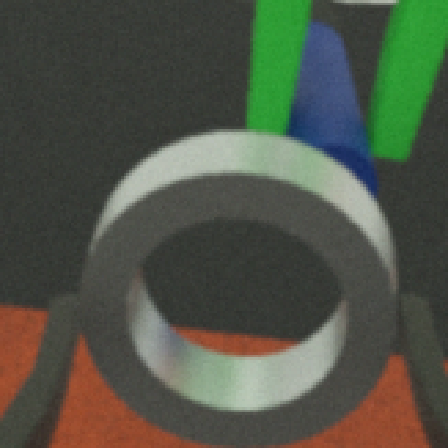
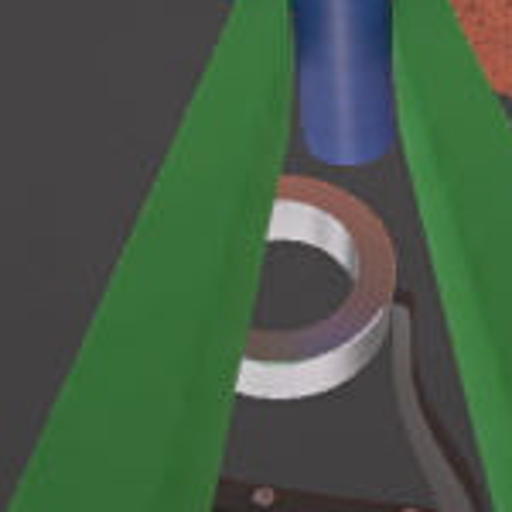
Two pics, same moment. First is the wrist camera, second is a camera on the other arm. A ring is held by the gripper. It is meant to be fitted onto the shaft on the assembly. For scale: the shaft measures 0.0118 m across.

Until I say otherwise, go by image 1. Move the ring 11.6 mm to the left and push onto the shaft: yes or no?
No. That move goes the wrong way. Tilt the ring's rear end 5 degrees to the right and 6 degrees nearer to the camera, pivoting on its leading end. Move the ring 11.6 mm to the right. Then slide it straight on.
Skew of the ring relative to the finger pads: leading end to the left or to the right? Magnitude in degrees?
4 degrees right
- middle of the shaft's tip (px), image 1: (332, 186)
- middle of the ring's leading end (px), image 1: (243, 268)
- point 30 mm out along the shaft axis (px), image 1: (348, 280)
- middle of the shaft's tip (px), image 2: (349, 133)
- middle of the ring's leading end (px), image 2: (278, 264)
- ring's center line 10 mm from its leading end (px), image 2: (280, 299)
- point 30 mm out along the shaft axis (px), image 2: (358, 281)
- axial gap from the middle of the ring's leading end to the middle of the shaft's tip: 27.6 mm
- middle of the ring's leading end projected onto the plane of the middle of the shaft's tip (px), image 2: (260, 126)
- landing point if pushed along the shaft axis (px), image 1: (243, 183)
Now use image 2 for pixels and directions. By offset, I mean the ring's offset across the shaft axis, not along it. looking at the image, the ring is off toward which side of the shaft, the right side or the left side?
the left side
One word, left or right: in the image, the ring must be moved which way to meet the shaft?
right
